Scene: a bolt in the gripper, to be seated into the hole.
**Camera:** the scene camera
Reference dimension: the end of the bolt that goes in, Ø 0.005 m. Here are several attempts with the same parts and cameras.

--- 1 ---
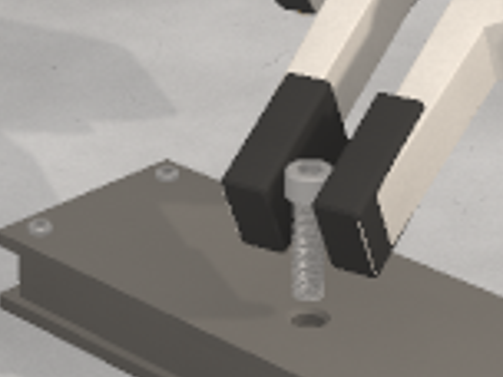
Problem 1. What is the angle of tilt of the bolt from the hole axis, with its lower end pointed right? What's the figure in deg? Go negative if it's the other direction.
0

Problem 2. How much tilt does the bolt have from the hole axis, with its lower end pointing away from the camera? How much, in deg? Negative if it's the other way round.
0

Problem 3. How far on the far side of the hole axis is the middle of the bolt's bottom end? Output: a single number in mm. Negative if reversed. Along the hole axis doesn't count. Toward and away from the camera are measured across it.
0.0

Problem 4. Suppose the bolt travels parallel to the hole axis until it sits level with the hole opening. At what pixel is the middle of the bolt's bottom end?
x=307, y=317

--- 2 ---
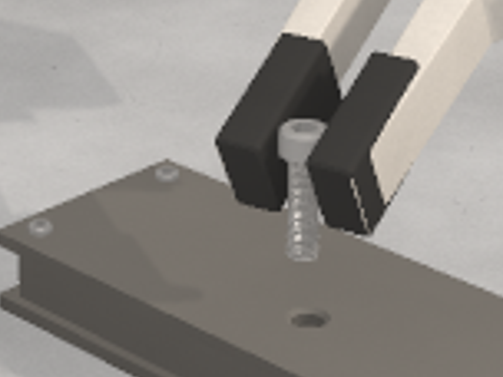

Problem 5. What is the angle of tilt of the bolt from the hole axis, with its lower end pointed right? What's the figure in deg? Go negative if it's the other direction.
0

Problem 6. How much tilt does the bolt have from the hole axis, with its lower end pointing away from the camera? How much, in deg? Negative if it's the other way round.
-1

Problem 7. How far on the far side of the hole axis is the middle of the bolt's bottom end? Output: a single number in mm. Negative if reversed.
+2.2

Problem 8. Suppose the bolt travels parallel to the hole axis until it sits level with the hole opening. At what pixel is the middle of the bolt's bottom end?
x=301, y=310

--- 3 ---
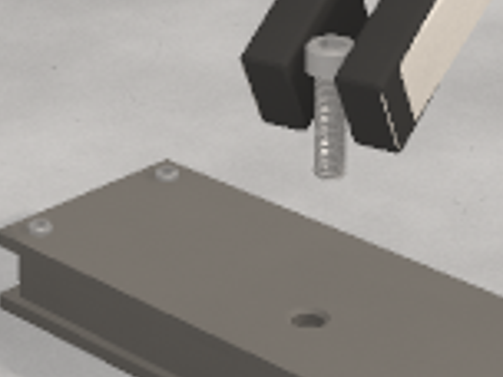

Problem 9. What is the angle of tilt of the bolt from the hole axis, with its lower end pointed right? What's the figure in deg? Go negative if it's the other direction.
0

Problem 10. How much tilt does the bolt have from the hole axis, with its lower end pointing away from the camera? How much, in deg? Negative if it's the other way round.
0

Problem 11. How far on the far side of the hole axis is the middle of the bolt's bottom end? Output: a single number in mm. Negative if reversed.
+2.8

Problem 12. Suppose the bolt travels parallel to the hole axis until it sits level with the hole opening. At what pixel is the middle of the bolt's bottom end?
x=326, y=309

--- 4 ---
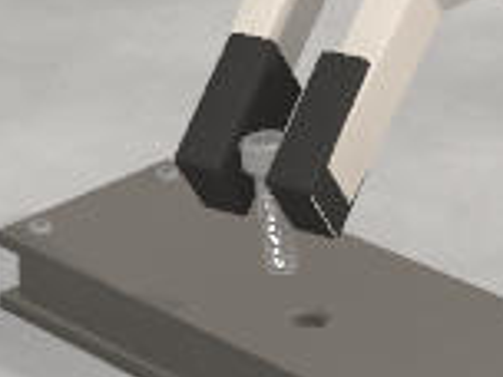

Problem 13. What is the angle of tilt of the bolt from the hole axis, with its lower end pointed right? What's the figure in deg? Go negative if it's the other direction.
+8

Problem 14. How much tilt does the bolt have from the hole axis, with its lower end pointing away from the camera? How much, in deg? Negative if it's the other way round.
-3

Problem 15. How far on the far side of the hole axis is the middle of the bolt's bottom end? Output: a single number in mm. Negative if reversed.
-1.9

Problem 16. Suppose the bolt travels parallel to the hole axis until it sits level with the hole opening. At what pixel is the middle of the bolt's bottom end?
x=282, y=322

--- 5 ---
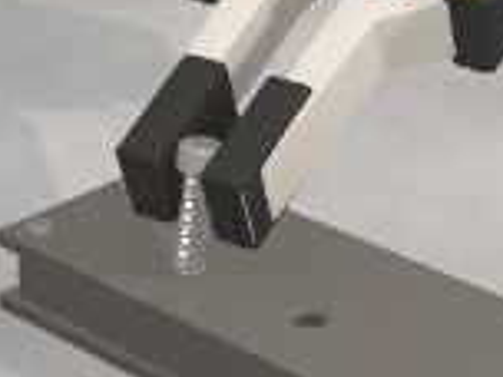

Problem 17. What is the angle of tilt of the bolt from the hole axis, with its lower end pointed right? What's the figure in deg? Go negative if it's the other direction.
-6

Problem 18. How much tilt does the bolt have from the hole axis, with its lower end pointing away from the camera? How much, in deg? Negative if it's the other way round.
-6

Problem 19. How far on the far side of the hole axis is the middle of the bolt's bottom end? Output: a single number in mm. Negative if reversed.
+13.6

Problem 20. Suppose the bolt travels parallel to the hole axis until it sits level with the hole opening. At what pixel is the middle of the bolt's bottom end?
x=187, y=274

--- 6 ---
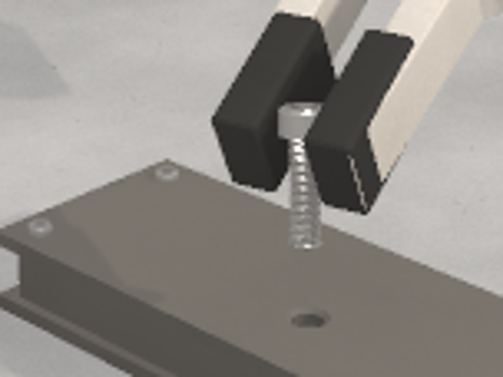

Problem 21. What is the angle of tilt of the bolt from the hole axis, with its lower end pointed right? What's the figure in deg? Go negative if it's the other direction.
+2

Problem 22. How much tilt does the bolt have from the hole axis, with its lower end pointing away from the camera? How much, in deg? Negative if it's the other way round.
-12

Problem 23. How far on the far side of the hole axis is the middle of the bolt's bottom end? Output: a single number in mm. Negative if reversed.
-1.3

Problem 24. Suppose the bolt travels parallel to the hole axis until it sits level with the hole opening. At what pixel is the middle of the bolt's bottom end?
x=304, y=321

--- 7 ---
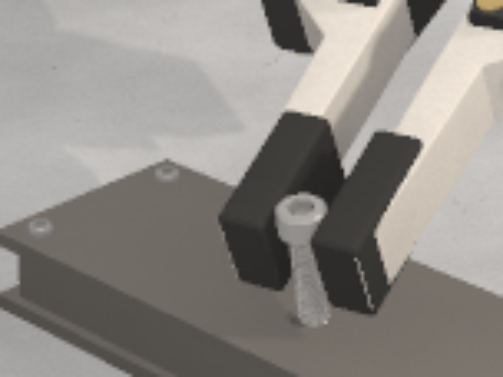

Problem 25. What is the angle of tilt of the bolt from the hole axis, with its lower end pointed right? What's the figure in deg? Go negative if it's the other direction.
+6

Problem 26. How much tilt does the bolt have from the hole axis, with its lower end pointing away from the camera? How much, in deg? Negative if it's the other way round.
+12

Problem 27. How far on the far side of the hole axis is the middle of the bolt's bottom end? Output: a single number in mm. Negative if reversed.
-1.2

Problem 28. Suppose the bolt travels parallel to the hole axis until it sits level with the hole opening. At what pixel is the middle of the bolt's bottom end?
x=314, y=321

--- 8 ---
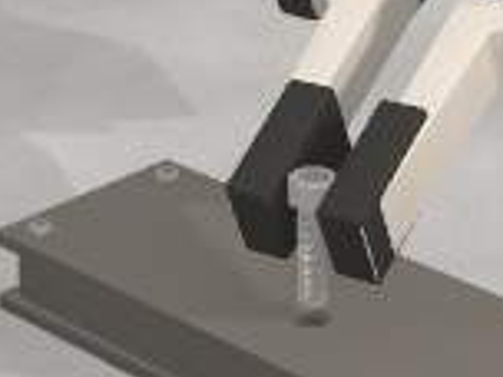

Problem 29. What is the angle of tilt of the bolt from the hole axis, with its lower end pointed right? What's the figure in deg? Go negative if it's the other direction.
0

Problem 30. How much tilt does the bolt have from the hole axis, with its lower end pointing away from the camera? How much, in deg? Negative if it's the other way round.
0

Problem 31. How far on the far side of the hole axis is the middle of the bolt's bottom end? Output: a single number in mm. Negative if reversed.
+1.1

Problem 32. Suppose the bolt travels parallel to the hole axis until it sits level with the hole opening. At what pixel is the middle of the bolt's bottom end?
x=311, y=314
